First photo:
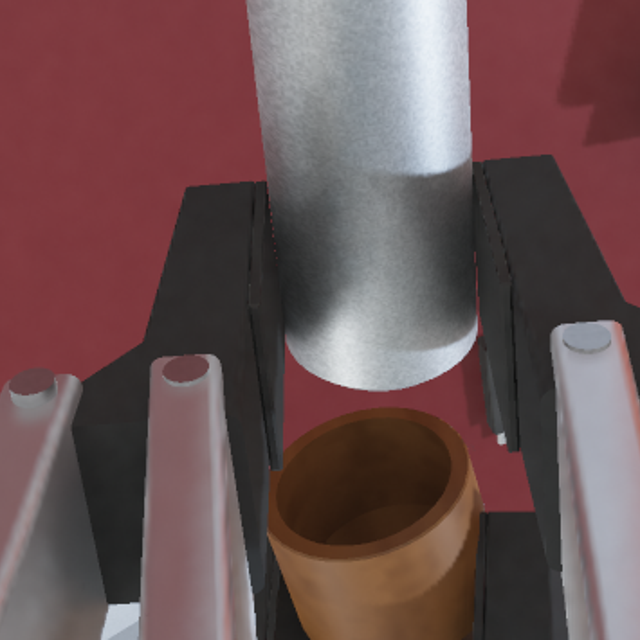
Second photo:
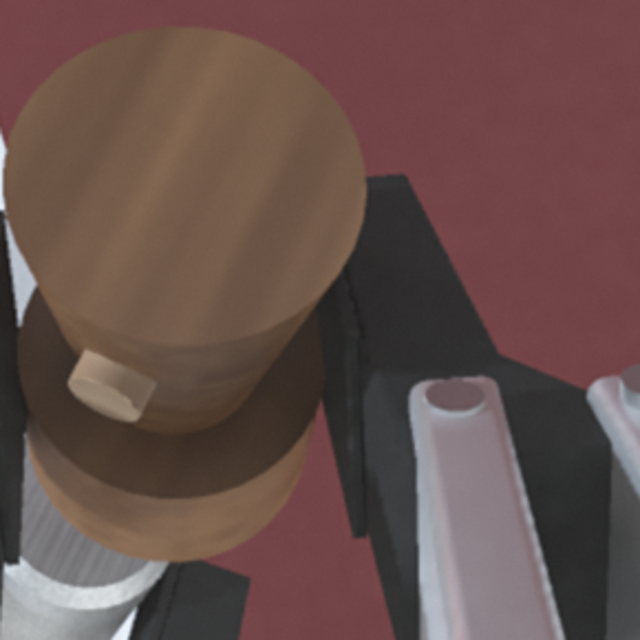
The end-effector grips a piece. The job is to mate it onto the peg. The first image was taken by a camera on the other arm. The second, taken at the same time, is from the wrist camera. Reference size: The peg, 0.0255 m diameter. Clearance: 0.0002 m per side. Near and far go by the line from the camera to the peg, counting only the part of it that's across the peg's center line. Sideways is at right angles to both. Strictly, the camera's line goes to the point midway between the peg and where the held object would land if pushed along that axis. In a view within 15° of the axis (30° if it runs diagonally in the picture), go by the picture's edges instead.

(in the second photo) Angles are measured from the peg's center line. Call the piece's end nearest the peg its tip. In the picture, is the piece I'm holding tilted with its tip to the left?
No

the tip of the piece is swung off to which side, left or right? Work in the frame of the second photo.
right

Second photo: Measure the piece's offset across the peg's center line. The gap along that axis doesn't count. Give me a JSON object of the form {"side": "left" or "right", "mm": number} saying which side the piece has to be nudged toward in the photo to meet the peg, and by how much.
{"side": "left", "mm": 4}

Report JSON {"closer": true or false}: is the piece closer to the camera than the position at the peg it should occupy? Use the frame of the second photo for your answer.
{"closer": false}

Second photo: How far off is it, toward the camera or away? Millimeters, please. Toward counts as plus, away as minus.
-3 mm
